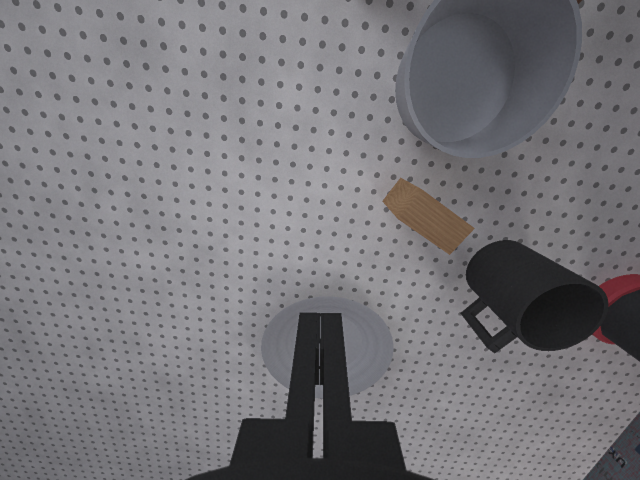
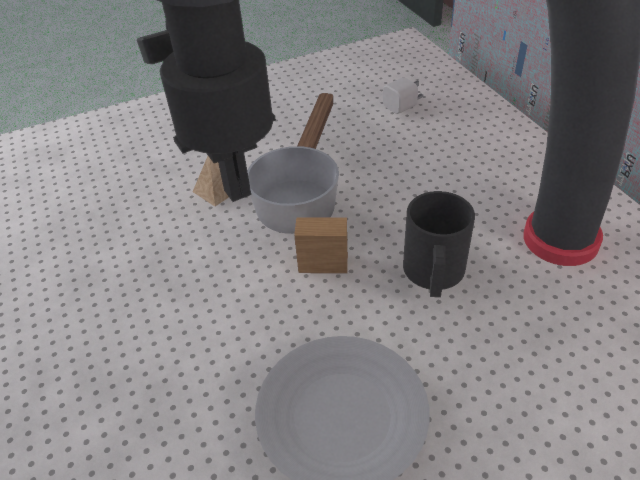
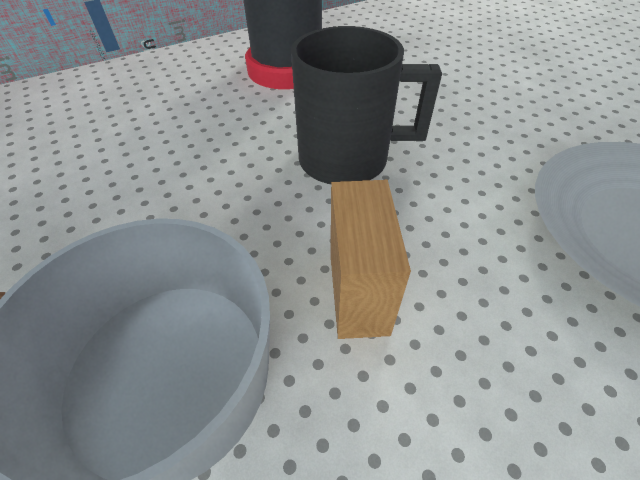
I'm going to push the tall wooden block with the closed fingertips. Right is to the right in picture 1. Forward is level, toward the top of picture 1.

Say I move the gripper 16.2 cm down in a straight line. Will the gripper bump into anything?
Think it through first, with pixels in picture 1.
Path of the gripper's tip: (320, 329) to (322, 224)
Height above the table: 17.4 cm to 1.2 cm
Nothing is in the way.
Answer: No.
